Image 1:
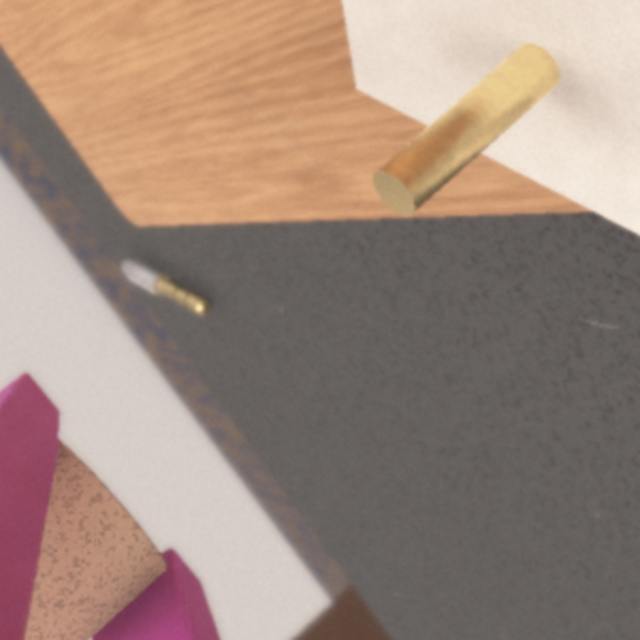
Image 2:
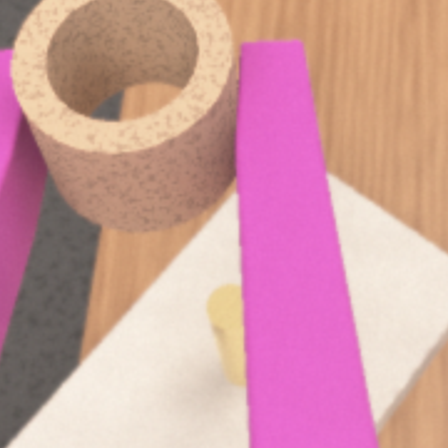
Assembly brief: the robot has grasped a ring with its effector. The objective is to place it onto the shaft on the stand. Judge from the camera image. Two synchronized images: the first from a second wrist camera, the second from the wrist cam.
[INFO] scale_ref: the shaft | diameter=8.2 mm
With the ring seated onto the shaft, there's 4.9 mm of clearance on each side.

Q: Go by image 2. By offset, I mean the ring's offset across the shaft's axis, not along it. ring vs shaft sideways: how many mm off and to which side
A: 5.7 mm, left
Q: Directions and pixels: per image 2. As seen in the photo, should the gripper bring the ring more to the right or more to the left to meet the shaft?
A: It should bring it more to the right.
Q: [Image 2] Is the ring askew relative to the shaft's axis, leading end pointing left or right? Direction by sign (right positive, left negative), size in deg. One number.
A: 0
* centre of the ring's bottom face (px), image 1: (106, 499)
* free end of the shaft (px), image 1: (393, 193)
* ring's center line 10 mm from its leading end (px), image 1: (53, 546)
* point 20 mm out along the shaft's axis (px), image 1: (295, 279)
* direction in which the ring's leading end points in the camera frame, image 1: [0.75, -0.66, 0.12]
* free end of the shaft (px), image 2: (230, 306)
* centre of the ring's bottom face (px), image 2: (147, 142)
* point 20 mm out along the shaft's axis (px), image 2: (219, 259)
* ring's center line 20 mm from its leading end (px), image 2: (124, 61)
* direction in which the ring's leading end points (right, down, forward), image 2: [0.04, 0.55, 0.83]
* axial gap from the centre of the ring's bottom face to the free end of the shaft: 62.0 mm
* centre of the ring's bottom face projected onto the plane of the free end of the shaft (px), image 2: (197, 315)
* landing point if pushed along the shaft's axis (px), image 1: (418, 222)
